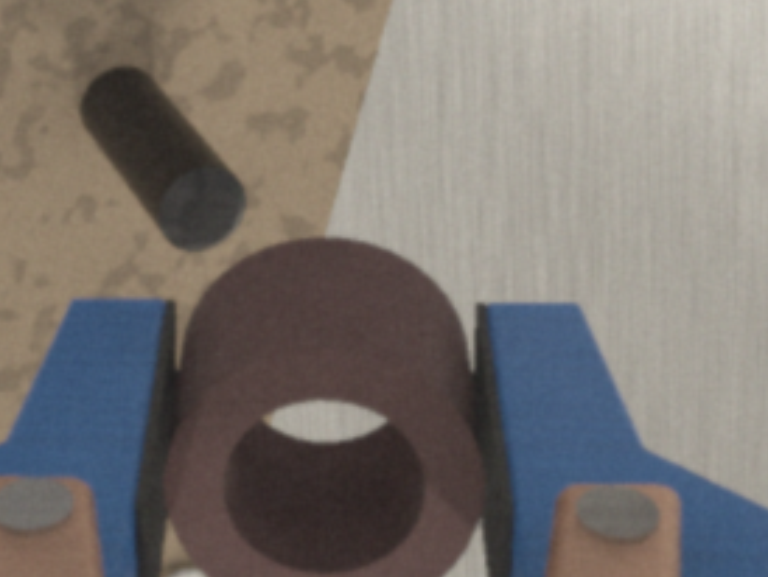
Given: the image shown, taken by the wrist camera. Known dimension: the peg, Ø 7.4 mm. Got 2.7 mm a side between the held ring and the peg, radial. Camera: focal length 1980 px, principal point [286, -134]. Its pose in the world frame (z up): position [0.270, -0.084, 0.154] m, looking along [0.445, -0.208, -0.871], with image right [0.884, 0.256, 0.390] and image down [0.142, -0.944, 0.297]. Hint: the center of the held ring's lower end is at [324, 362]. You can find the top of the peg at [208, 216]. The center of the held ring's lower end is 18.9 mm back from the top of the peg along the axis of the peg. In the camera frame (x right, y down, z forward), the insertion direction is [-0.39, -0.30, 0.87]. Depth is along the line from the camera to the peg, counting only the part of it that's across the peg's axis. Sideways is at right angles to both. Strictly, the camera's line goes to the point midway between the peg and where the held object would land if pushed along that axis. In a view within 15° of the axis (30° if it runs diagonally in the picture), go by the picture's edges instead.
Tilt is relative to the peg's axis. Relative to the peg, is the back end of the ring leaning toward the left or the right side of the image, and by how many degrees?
Toward the left side, 20 degrees
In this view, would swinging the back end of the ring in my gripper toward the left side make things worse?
Yes
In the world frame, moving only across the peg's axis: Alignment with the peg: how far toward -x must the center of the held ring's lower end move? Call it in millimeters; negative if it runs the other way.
+2
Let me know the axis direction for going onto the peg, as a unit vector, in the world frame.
[0.00, 0.00, -1.00]
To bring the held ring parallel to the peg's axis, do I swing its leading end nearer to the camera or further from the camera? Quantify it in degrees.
14 deg nearer
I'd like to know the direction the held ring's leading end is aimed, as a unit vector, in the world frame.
[0.40, 0.11, -0.91]
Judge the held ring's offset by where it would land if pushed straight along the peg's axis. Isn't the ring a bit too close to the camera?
No
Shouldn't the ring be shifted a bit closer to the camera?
Yes
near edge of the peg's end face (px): [192, 196]
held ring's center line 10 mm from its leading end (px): [324, 447]
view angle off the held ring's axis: 32 deg
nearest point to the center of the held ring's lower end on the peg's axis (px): [305, 339]
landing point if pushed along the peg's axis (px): [226, 238]
